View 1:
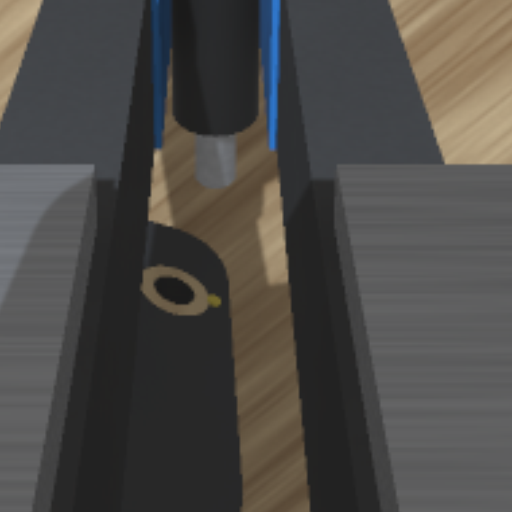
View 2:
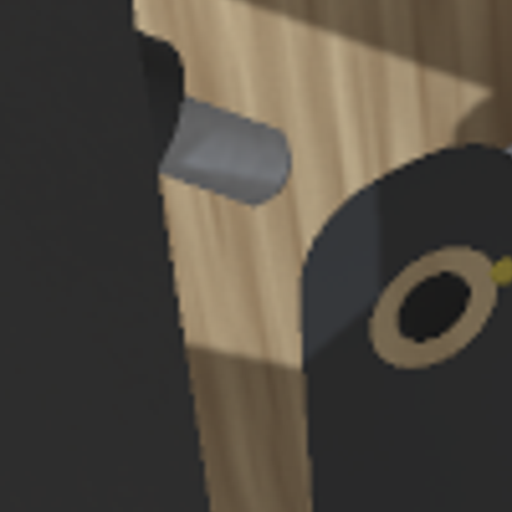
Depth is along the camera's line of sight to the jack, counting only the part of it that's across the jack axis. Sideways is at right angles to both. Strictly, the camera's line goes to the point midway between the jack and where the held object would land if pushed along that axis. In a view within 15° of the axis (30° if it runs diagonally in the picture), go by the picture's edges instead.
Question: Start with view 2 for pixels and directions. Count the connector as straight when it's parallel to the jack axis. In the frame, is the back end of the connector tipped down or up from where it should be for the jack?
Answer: down
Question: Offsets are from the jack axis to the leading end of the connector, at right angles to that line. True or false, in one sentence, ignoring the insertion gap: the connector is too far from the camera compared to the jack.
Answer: False, it is not too far from the camera.
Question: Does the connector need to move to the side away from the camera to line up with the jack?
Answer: Yes
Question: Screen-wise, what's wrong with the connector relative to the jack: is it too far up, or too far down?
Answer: It's too far down on the screen.
